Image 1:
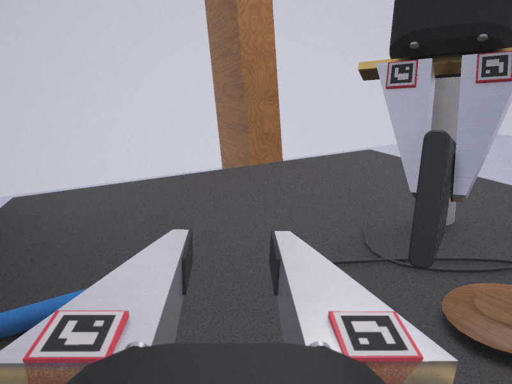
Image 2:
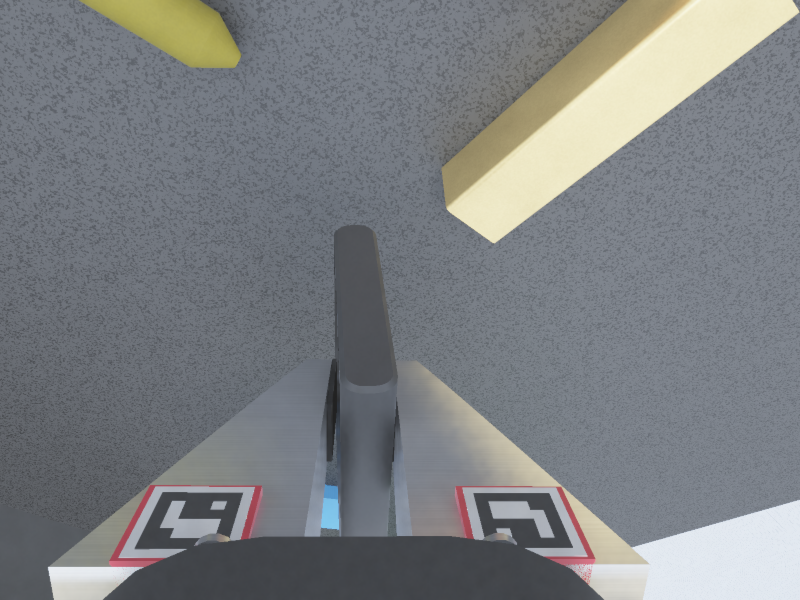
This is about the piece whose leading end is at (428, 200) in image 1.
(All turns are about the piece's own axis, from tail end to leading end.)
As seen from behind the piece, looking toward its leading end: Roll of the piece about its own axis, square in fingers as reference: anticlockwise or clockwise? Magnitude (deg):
Anticlockwise, 4°
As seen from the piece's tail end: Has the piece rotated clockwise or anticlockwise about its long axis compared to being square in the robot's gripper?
Anticlockwise
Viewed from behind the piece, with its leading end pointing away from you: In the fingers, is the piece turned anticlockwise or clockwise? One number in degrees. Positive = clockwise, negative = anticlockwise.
-4
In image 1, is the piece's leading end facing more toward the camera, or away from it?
Toward
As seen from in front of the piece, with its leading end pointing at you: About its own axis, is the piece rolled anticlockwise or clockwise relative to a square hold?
Clockwise
